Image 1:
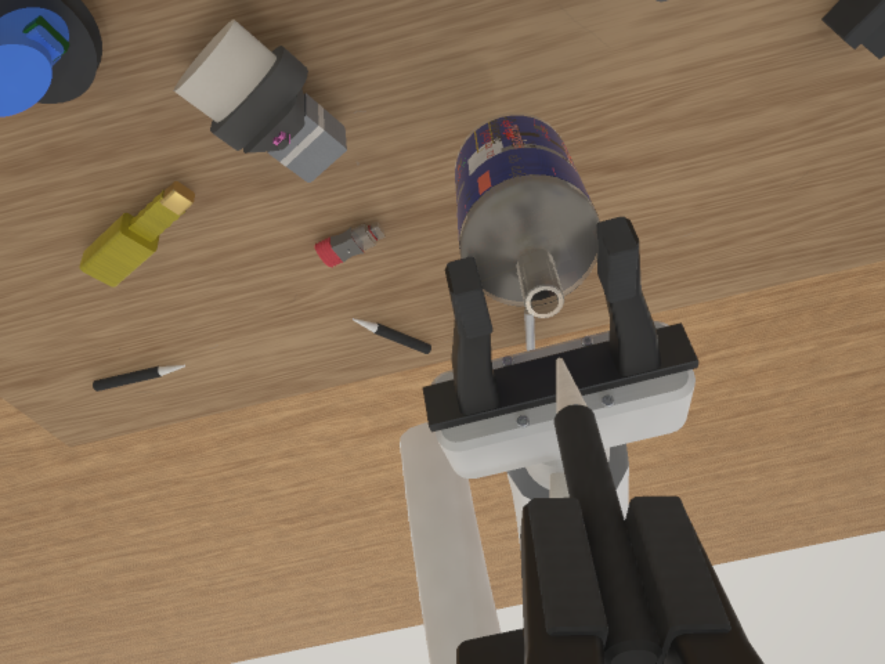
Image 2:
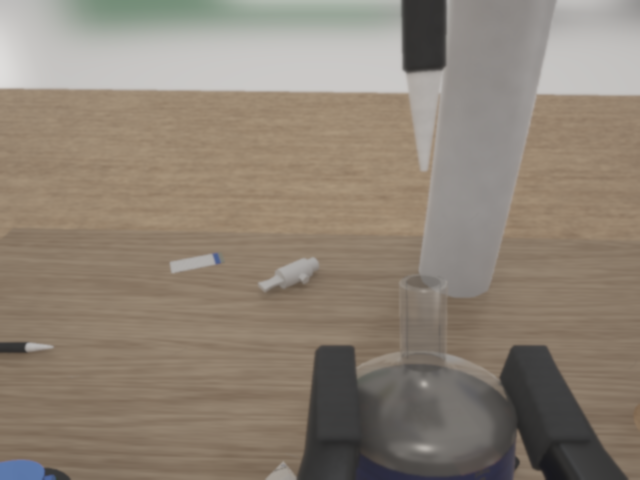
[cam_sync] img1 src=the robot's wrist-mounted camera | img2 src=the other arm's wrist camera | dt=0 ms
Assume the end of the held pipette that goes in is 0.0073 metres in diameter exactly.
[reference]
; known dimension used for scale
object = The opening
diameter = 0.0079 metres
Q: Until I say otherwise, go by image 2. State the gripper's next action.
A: It's lined up and straight, so push it straight in.
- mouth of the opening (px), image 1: [544, 302]
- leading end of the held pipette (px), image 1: [559, 360]
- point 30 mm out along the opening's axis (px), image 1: [561, 370]
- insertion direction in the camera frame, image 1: [-0.01, -0.60, 0.80]
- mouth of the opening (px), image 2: [423, 281]
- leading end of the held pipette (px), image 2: [423, 170]
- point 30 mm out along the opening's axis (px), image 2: [423, 152]
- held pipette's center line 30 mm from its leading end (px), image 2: [423, 19]
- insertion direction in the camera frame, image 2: [0.07, 0.95, 0.30]
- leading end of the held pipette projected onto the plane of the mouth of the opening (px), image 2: [423, 281]
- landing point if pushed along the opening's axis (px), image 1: [545, 302]
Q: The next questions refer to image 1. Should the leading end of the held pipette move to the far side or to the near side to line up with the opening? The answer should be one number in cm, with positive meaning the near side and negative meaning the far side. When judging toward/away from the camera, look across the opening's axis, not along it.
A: 0.00
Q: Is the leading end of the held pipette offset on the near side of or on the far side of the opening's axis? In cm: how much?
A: 0.00 cm
